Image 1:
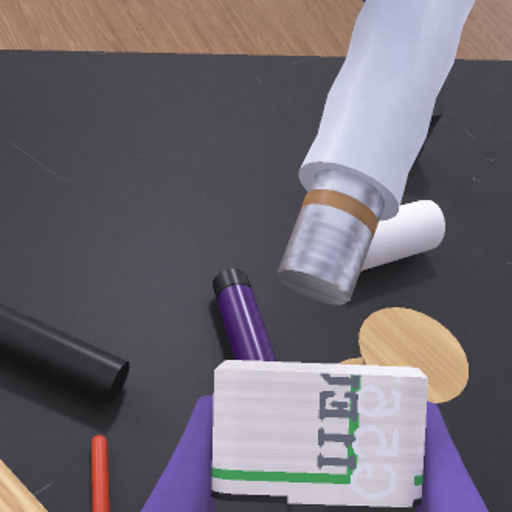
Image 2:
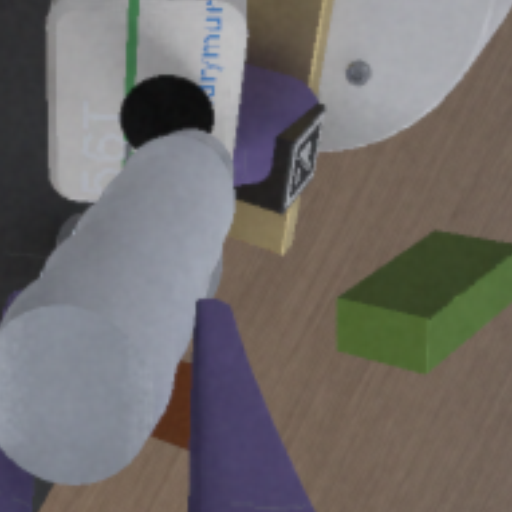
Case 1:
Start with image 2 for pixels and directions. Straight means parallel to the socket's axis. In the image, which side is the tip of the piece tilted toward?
Right

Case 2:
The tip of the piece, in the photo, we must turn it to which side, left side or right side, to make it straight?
left

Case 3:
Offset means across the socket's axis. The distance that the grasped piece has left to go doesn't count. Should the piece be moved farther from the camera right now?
No

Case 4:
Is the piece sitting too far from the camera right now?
Yes

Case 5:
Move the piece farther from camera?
No

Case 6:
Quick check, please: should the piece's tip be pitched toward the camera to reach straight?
Yes

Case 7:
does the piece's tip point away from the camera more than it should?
yes

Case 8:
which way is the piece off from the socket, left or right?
right

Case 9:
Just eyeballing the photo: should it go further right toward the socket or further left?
It should go further left.

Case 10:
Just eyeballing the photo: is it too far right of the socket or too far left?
It's too far right.
